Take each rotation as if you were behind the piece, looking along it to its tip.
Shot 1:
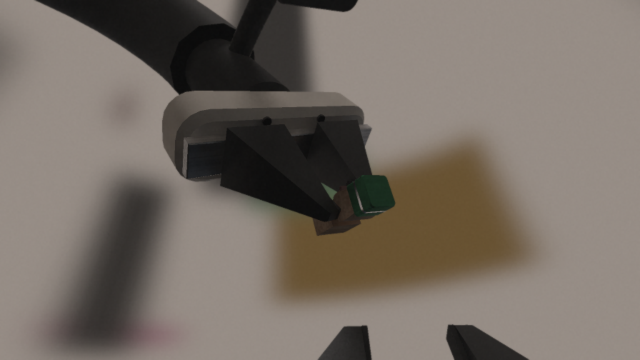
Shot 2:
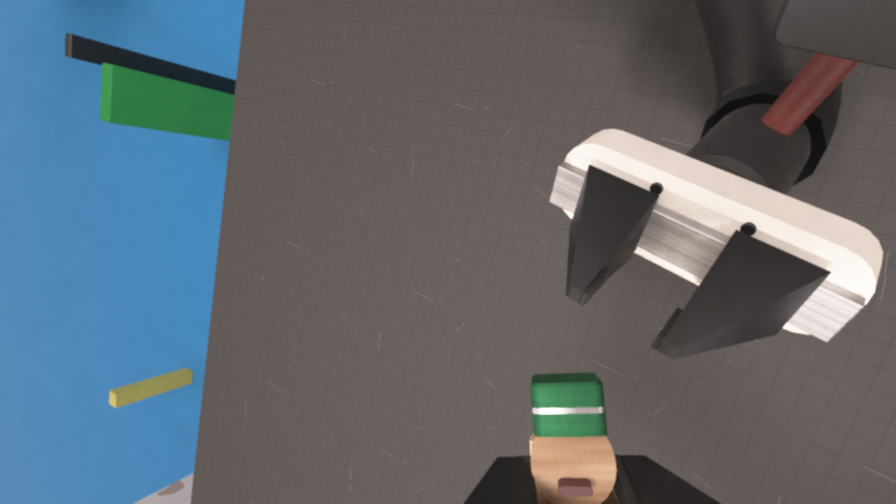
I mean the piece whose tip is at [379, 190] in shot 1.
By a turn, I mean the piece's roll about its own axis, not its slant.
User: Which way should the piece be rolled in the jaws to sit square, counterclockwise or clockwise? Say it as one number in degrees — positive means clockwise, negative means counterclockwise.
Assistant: 9
